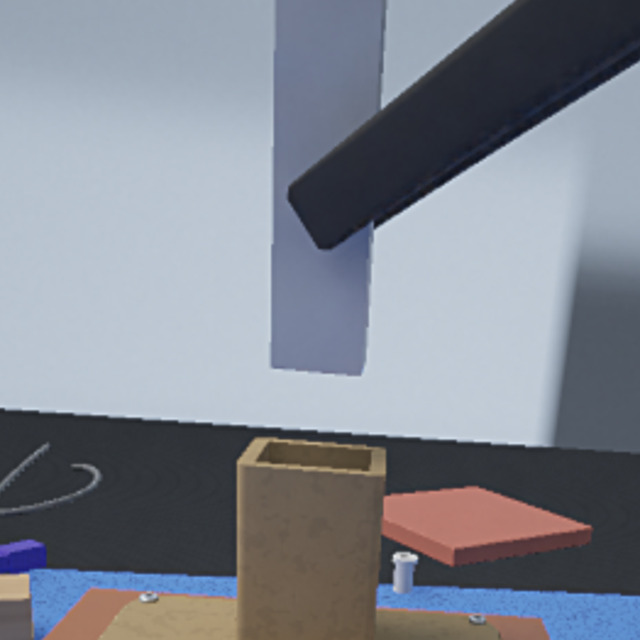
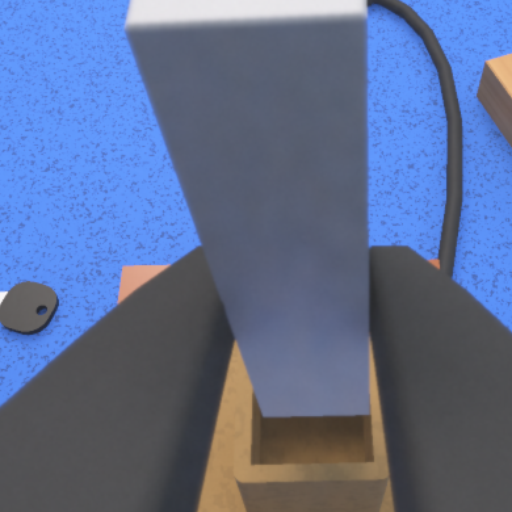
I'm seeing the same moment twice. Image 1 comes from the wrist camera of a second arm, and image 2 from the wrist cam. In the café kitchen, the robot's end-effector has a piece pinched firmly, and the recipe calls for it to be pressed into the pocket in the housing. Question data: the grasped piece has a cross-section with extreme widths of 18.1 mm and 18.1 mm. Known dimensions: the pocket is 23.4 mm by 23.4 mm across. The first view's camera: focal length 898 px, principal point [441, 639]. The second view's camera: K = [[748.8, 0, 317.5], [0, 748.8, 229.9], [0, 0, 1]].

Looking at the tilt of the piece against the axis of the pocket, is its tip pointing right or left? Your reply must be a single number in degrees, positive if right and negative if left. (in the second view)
3

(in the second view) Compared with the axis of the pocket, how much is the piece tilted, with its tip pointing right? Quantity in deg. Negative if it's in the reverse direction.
3

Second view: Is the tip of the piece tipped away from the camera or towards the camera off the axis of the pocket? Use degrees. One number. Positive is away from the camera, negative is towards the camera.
0
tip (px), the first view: [320, 365]
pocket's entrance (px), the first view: [316, 455]
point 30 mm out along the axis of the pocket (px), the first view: [322, 307]
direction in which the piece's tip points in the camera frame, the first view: [-0.10, 0.90, 0.43]
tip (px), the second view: [316, 366]
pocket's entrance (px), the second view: [311, 404]
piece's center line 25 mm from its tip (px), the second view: [306, 300]
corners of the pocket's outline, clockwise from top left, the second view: [253, 350], [366, 348], [374, 462], [250, 465]
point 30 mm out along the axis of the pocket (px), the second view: [309, 339]
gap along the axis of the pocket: 18.5 mm
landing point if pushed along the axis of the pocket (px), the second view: [316, 403]
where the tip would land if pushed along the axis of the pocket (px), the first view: [316, 454]

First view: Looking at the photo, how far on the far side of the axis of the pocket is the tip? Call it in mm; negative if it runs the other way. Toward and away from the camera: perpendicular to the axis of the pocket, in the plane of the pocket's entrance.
1.1

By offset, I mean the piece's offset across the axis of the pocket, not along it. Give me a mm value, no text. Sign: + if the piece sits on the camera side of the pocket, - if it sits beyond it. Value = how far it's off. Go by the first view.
-1.1

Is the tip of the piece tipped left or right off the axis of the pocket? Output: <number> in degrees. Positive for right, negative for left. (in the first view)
0
